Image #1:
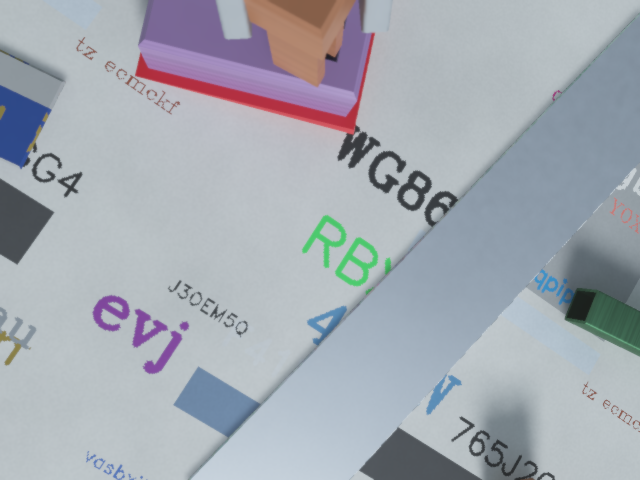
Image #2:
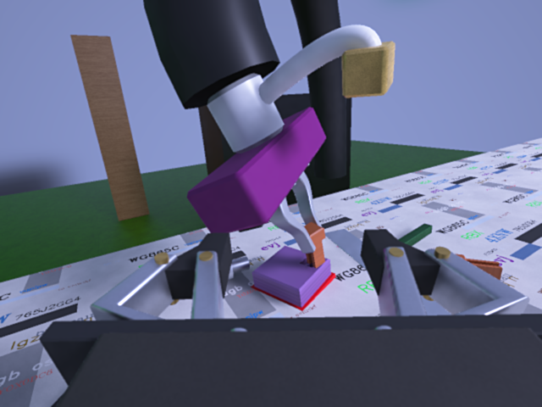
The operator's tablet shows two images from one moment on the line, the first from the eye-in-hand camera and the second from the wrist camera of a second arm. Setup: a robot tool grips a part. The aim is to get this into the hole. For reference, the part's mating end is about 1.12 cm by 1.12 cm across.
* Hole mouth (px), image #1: (315, 27)
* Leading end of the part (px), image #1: (307, 54)
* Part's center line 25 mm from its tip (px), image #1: (305, 5)
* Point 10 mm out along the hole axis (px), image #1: (320, 9)
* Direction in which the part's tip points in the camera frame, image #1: [0.00, 0.06, 1.00]
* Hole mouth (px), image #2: (309, 261)
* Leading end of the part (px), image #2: (316, 262)
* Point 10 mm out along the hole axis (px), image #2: (308, 252)
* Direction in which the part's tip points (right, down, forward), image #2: [0.20, 0.86, 0.47]
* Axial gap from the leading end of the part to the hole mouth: 2 mm
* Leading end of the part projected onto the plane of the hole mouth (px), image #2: (316, 264)
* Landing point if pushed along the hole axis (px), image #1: (306, 57)
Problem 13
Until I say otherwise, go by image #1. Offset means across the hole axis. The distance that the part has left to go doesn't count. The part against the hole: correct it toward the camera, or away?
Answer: away
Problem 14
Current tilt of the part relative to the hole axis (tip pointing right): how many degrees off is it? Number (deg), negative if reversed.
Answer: +7
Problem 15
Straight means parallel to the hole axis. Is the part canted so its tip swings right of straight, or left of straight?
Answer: Right
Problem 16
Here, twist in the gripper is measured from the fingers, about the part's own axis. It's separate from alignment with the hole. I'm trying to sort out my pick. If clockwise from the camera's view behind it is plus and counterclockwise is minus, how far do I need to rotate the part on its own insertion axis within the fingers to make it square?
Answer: -32°
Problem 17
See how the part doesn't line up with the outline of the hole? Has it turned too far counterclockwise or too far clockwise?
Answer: clockwise
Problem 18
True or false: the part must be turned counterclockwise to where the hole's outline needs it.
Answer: True
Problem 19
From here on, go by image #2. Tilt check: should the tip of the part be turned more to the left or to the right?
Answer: left
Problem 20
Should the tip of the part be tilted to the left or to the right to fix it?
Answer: The tip should be tilted to the left.
